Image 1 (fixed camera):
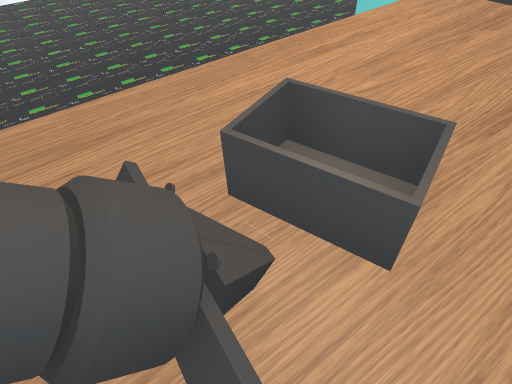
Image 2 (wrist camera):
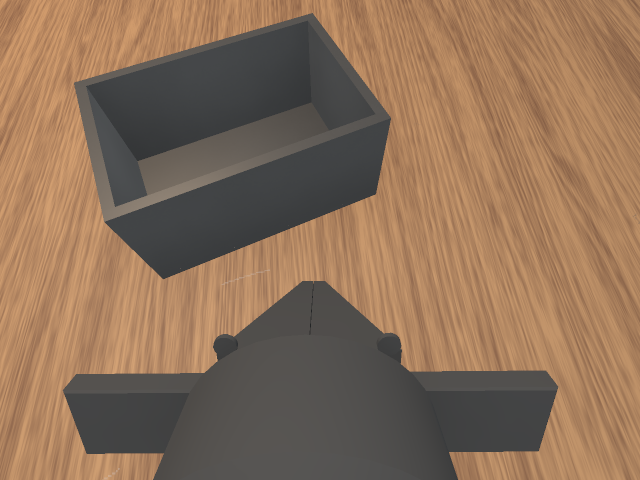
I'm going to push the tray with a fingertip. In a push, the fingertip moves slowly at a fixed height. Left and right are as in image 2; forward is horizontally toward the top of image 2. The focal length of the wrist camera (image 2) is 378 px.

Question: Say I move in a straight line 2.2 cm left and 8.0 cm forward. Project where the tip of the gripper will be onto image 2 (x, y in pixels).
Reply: [267, 132]

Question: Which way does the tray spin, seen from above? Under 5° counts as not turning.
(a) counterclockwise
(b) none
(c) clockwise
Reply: a

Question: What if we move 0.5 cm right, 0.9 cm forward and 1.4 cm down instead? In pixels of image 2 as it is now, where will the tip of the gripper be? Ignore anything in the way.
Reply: [328, 292]

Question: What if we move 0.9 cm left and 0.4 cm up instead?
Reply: [287, 299]

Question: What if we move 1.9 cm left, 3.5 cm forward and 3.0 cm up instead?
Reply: [254, 170]

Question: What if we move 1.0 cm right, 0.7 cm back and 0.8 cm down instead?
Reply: [343, 328]

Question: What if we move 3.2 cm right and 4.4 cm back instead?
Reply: [419, 445]
